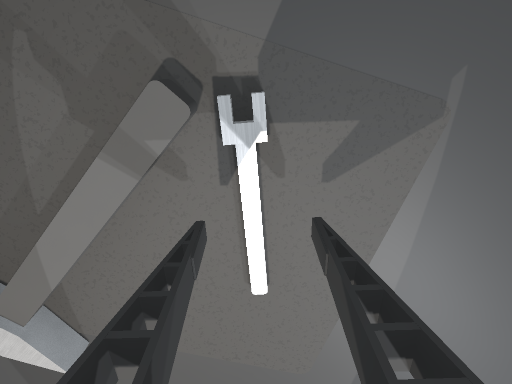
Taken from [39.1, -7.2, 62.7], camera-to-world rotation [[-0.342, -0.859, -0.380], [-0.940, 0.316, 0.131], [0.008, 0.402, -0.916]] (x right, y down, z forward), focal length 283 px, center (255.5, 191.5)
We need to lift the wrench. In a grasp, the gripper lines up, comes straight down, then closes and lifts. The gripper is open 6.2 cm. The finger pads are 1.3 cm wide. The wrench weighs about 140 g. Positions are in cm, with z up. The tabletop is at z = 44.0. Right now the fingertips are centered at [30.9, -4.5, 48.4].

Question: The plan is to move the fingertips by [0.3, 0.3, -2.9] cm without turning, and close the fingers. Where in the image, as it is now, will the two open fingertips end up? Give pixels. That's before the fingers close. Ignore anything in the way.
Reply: [207, 206] and [298, 203]

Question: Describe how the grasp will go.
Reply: The fingers miss it, and close on air.

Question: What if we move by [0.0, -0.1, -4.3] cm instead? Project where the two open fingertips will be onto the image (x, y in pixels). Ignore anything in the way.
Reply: [216, 198] and [301, 196]
